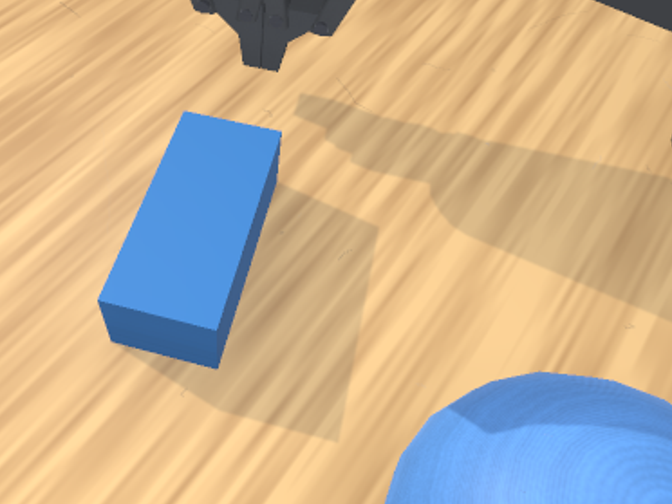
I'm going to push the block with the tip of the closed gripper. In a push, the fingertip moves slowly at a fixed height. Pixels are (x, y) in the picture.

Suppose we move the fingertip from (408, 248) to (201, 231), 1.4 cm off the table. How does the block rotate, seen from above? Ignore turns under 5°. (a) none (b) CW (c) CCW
a
